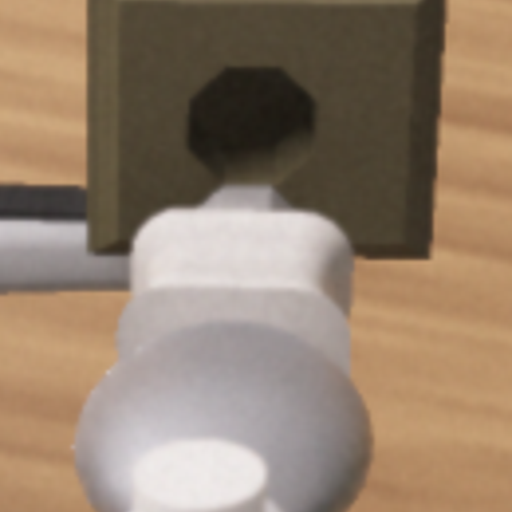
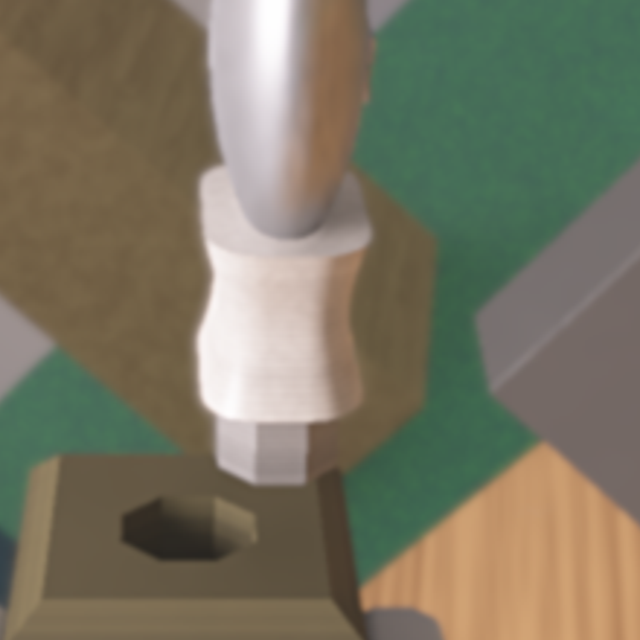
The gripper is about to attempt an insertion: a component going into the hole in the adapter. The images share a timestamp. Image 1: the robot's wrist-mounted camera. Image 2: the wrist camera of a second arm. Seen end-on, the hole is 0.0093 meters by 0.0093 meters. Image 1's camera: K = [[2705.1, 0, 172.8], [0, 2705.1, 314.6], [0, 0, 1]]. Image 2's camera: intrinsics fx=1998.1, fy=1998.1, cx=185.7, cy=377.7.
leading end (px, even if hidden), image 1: (247, 236)
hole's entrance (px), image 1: (252, 126)
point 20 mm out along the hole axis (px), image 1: (257, 247)
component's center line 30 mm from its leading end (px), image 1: (223, 448)
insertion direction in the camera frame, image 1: [0.01, -0.46, 0.89]
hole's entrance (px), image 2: (187, 528)
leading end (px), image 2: (276, 454)
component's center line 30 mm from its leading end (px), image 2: (288, 27)
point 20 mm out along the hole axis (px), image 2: (187, 256)
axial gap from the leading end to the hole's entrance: 5.8 mm
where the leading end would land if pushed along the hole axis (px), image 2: (274, 530)
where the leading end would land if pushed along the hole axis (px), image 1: (246, 201)

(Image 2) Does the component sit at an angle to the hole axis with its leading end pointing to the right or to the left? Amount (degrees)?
0°

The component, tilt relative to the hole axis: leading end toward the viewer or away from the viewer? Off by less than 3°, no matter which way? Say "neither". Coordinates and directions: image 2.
away

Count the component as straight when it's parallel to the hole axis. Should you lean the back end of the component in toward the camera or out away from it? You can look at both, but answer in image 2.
away
